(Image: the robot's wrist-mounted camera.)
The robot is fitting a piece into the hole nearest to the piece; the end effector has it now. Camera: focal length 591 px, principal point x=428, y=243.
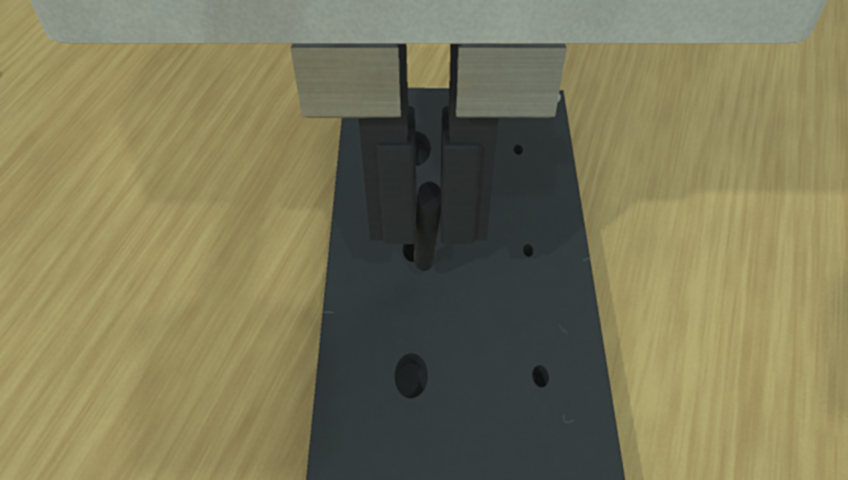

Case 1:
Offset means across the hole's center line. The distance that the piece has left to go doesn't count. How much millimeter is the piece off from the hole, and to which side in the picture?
3 mm to the right
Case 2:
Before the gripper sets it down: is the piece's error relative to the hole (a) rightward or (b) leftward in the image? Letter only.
a
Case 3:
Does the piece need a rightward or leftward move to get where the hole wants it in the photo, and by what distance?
Leftward, 3 mm
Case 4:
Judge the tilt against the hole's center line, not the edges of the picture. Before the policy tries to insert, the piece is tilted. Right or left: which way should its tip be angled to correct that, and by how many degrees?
Right, 2 degrees
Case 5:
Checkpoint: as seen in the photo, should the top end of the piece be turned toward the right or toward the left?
left
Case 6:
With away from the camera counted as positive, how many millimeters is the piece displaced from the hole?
-7 mm
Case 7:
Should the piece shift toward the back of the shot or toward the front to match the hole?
Toward the back
